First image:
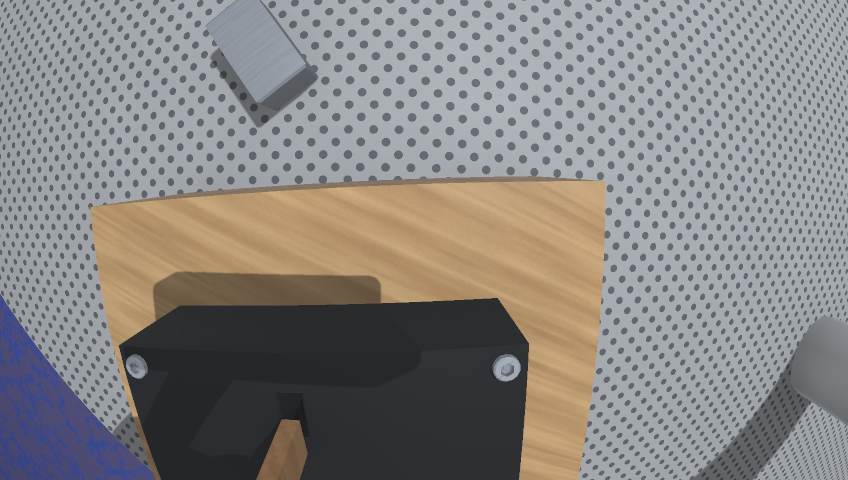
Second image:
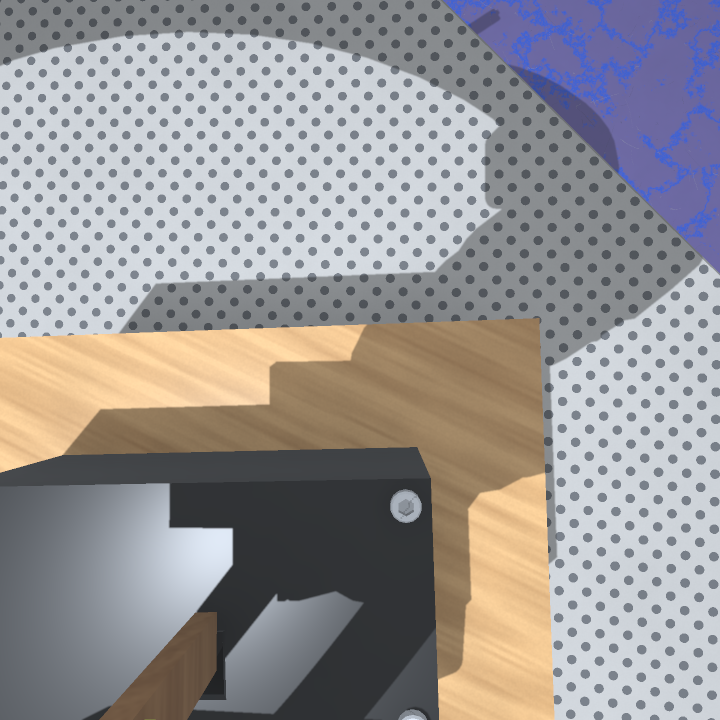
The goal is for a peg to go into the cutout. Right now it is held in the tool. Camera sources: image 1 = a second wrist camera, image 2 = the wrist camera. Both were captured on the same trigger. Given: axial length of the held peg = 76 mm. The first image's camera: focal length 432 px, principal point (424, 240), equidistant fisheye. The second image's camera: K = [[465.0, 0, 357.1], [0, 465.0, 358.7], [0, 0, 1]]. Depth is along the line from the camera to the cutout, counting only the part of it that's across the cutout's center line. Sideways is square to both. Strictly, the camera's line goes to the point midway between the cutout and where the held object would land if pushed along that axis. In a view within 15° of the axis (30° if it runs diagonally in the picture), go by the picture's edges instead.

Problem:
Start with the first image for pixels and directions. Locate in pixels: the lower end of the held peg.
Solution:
(294, 437)

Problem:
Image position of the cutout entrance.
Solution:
(292, 416)

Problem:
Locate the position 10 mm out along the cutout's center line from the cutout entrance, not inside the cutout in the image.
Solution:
(282, 439)

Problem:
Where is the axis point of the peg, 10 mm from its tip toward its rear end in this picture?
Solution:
(285, 464)

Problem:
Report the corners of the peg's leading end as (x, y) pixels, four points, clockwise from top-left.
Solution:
(281, 419), (299, 420), (307, 453), (290, 452)

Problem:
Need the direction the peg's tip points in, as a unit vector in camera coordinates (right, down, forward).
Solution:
[0.00, -0.28, 0.96]

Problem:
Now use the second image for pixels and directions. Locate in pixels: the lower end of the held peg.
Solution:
(205, 641)

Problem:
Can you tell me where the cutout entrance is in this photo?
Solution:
(207, 665)

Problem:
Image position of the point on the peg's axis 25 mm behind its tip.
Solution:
(152, 714)

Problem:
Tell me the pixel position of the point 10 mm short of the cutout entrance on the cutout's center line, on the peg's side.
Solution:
(188, 698)

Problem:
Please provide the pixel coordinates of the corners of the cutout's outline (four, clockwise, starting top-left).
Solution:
(192, 634), (221, 633), (223, 696), (194, 696)

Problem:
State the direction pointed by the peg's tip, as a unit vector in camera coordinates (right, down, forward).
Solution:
[0.01, 0.14, 0.99]

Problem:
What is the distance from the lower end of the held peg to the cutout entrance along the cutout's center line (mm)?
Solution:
1 mm

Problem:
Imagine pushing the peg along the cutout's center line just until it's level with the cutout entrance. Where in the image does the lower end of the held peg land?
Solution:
(207, 638)

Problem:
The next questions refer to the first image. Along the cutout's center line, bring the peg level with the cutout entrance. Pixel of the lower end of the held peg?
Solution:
(295, 434)

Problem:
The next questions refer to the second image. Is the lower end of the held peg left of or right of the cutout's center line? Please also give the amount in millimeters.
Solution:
left, 3 mm

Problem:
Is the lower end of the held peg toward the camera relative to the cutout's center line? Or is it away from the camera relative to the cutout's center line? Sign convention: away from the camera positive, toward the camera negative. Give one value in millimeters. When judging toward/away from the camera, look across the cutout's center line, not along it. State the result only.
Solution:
-5

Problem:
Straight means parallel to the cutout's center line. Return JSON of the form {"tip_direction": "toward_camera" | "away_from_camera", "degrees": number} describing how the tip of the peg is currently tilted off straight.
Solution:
{"tip_direction": "away_from_camera", "degrees": 7.3}

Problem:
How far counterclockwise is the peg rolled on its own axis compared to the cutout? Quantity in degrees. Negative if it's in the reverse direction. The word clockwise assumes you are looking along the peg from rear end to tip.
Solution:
0.0
